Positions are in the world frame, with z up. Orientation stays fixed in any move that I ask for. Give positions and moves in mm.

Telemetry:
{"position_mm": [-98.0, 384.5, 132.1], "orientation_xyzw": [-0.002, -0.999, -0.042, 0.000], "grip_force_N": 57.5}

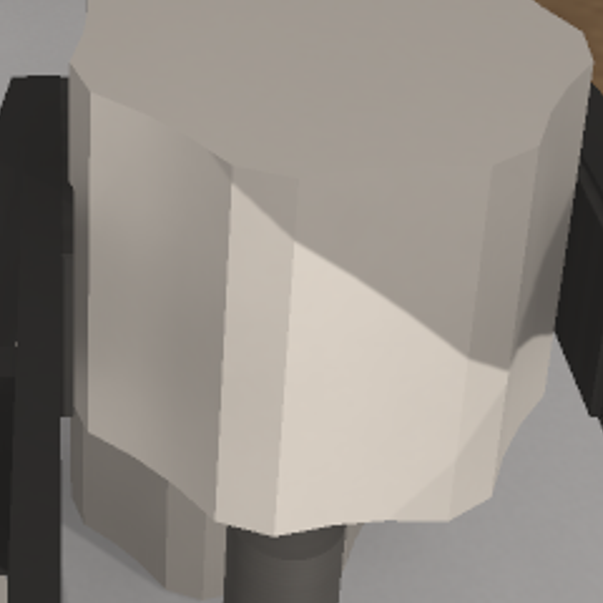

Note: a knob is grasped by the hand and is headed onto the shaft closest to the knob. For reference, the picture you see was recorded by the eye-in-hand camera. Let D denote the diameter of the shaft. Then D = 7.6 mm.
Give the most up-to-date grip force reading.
57.5 N
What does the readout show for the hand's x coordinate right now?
-98.0 mm
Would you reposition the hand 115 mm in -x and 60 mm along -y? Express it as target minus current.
[-115.0, -60.0, 0.0]
